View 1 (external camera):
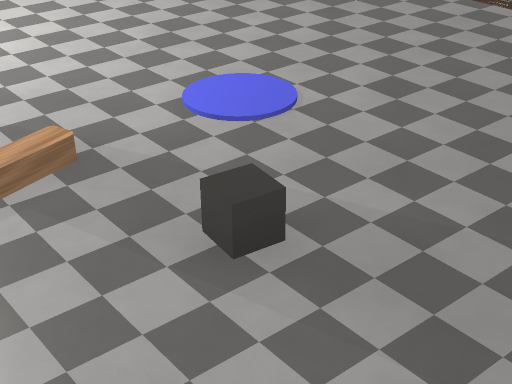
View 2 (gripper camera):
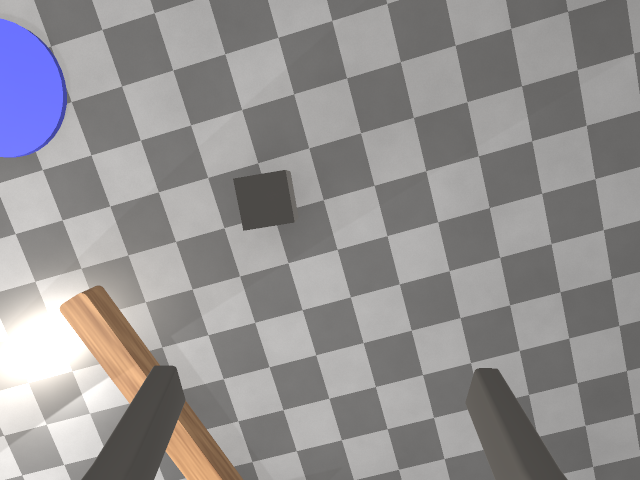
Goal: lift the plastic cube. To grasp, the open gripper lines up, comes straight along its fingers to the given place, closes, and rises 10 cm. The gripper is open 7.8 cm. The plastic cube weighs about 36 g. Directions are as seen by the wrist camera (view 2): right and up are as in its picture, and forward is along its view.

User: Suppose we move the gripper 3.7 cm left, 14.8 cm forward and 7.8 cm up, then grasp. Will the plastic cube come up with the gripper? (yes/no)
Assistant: yes

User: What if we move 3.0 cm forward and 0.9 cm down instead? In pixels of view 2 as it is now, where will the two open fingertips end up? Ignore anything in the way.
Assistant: (213, 374) and (434, 376)

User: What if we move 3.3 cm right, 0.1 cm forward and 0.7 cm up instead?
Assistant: (304, 359) and (592, 361)

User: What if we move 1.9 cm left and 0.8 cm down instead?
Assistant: (112, 414) and (399, 417)

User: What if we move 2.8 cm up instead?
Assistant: (181, 283) and (469, 284)
